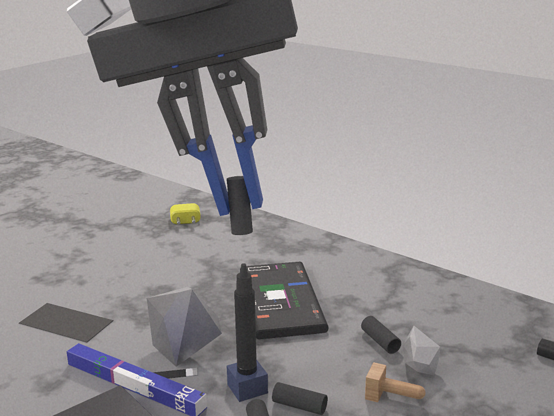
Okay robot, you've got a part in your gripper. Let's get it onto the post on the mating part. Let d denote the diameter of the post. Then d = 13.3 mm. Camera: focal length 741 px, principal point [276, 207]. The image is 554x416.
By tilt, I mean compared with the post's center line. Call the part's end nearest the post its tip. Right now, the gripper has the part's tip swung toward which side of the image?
Right
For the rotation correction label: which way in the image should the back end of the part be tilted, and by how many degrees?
Right, 3°
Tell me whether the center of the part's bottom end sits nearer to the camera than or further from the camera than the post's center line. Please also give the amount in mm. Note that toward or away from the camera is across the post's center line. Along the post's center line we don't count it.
nearer, 4.3 mm
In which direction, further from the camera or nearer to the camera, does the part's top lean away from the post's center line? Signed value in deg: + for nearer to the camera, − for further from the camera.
-12
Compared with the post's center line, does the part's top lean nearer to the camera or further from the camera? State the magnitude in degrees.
further, 12°
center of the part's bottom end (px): [242, 232]
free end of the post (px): [243, 264]
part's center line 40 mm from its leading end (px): [237, 182]
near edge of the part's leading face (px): [242, 235]
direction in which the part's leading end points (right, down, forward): [0.08, 0.98, 0.20]
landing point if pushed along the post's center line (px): [243, 267]
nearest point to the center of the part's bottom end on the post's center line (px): [242, 230]
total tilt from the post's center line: 13°
